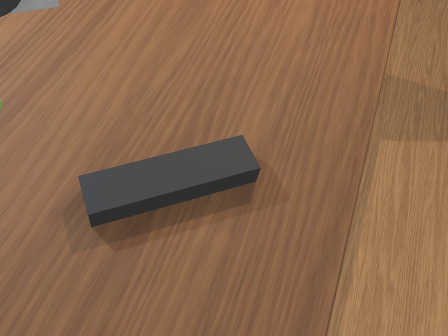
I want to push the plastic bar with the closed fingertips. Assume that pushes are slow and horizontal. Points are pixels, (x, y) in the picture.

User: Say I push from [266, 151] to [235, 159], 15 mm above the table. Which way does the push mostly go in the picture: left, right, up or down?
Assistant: left

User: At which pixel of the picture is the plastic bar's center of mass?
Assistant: [170, 178]

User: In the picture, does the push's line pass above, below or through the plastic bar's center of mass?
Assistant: Through it

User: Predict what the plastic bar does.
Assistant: It slides along with almost no turn.
